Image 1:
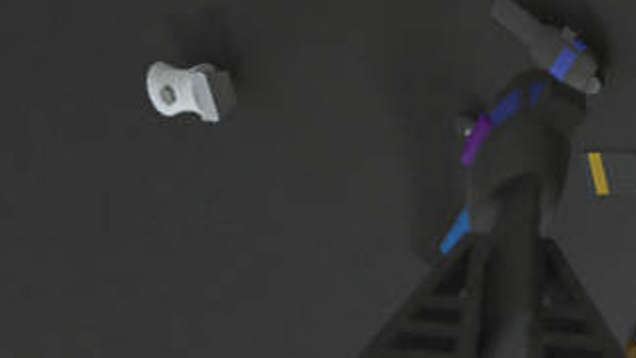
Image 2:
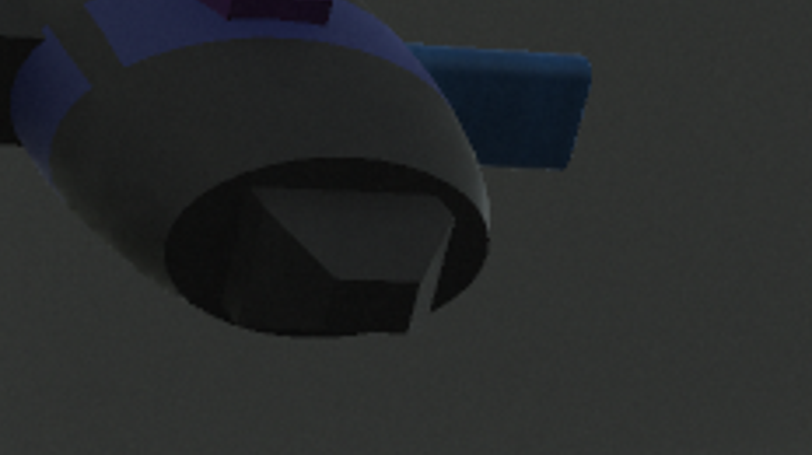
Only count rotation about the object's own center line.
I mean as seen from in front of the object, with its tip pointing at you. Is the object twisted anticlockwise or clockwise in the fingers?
anticlockwise

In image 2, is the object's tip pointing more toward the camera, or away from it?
toward

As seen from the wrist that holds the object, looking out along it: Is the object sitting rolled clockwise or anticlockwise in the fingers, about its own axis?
clockwise

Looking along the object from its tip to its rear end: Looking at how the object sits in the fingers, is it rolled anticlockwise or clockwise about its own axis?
anticlockwise

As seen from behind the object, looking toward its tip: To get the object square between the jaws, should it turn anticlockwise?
yes
